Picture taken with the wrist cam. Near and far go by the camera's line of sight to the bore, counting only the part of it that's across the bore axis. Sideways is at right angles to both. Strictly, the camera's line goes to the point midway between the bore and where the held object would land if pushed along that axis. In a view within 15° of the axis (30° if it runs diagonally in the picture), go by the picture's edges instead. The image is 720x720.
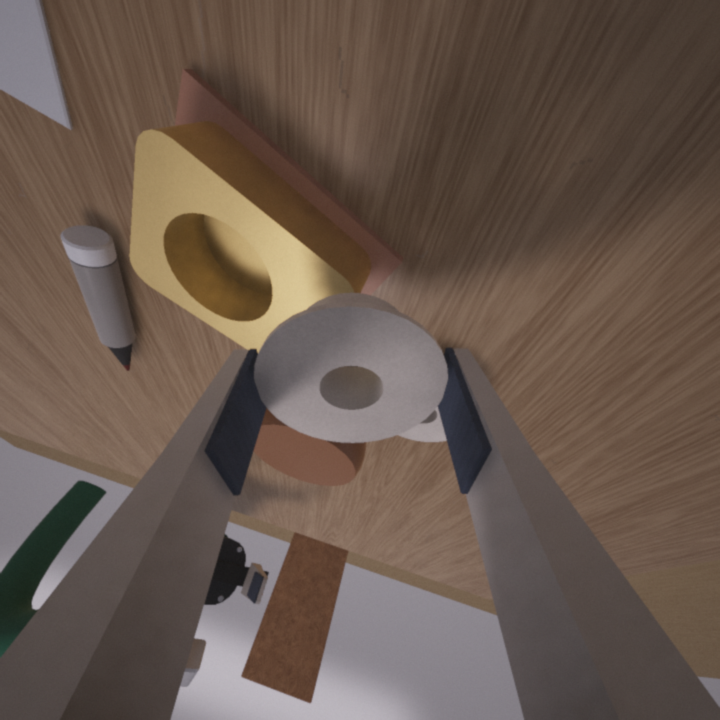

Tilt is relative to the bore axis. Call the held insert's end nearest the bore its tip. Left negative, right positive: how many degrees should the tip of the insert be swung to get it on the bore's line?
9°

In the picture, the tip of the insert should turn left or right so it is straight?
right

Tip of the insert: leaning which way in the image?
Left

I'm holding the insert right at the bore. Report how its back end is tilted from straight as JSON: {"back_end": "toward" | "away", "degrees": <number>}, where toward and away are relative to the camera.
{"back_end": "toward", "degrees": 12}

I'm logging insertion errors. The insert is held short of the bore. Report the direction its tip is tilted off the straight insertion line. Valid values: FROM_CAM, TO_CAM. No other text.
FROM_CAM

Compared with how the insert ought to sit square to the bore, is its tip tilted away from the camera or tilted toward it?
Away from the camera

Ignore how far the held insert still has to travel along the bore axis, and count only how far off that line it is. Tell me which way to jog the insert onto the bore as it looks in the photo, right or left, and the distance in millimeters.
Left, 46 millimeters

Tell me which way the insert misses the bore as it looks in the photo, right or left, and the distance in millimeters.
Right, 46 millimeters

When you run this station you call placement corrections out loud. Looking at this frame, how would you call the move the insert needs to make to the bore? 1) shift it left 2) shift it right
1
